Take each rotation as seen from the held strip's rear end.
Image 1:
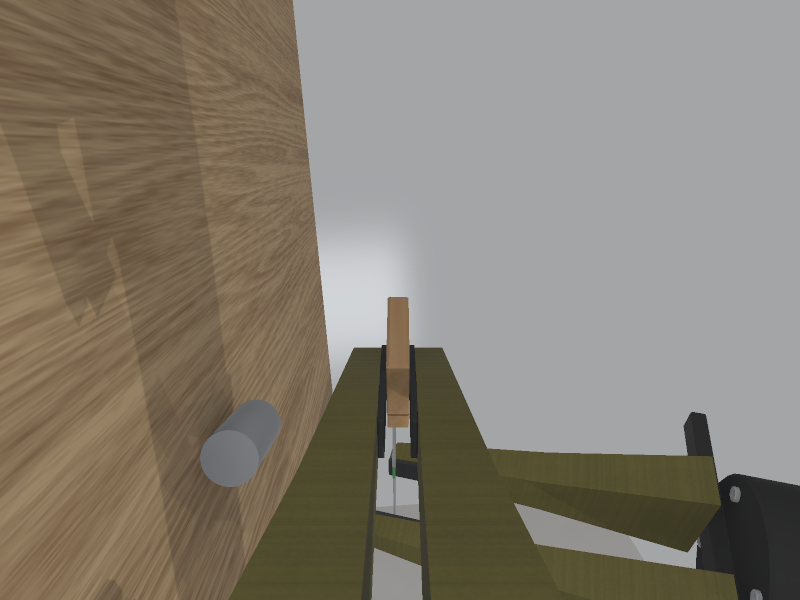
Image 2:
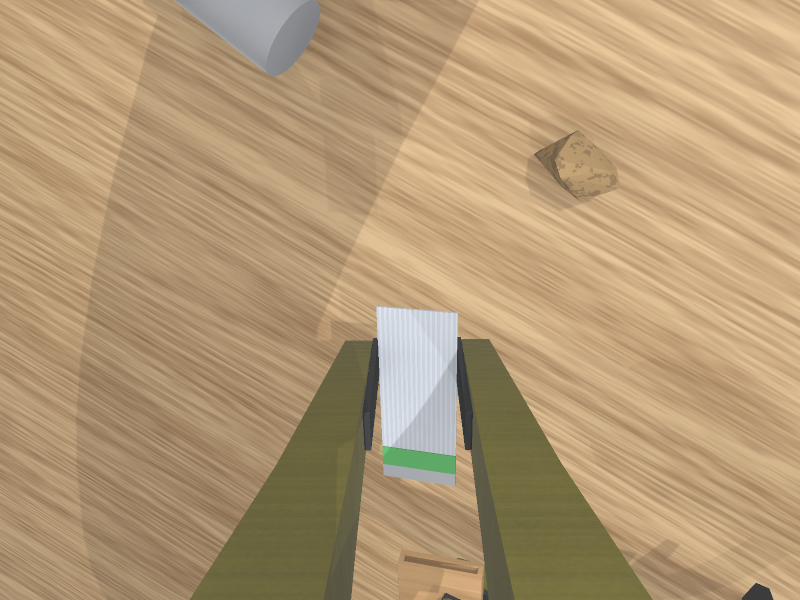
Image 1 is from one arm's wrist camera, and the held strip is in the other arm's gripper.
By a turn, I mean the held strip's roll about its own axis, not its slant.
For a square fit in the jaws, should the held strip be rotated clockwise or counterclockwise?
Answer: Counterclockwise
